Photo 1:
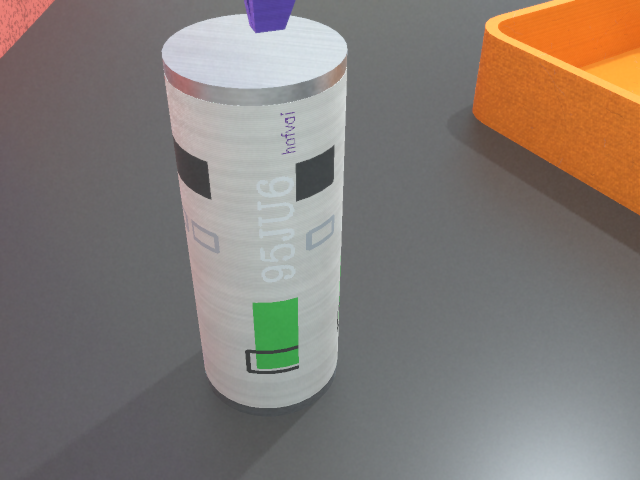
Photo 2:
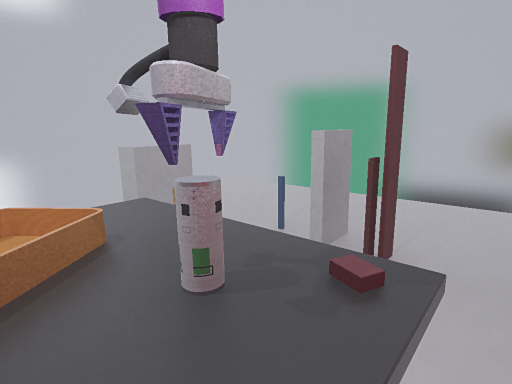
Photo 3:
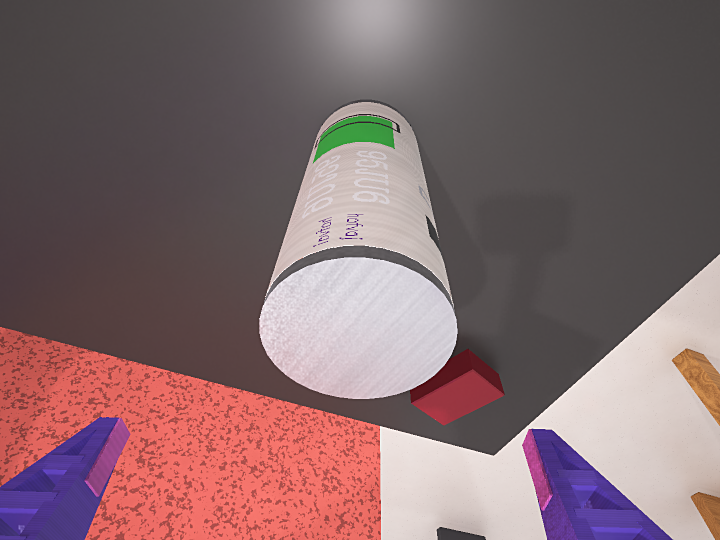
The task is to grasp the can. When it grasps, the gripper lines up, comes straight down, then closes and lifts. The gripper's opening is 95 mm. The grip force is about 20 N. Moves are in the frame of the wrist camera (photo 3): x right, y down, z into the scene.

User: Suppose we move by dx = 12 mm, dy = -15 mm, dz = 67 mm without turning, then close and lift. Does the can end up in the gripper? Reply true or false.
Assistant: false
